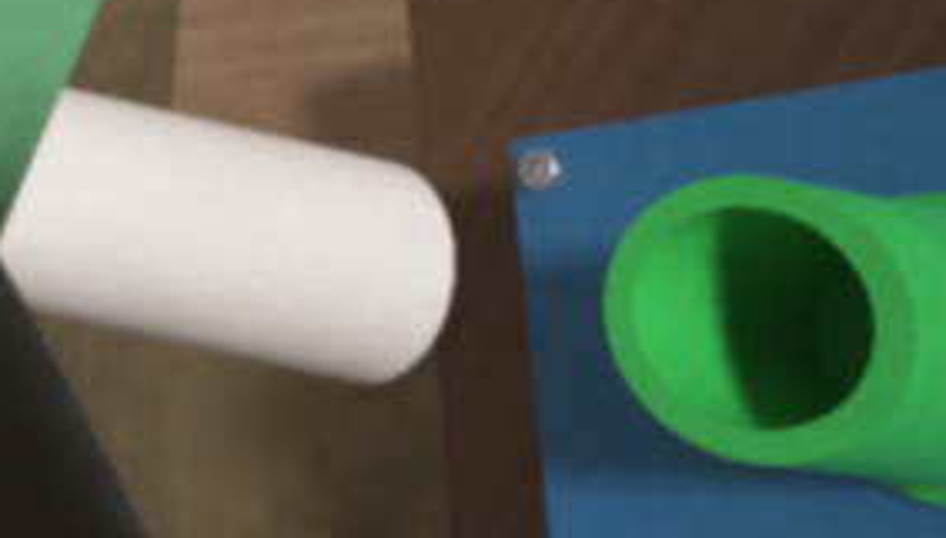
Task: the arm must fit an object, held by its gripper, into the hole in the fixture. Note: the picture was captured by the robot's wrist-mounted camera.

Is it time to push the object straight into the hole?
Not yet. Tilt the object's rear end 3.6° down in the image and 7.2° towards the camera, pivoting on its tip. Shift the object 1.4 mm up in the image and 6.6 mm towards the camera. Then slide it straight in.
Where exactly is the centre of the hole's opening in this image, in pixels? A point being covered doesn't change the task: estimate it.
[744, 316]
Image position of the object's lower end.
[367, 270]
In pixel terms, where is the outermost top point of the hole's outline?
[750, 206]
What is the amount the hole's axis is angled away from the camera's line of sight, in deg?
35.7°
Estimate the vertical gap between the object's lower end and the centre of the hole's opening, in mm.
42.0 mm
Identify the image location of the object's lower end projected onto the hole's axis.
[420, 265]
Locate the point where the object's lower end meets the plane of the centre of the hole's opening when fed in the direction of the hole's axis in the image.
[680, 318]
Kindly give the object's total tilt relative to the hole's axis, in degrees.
8.1°
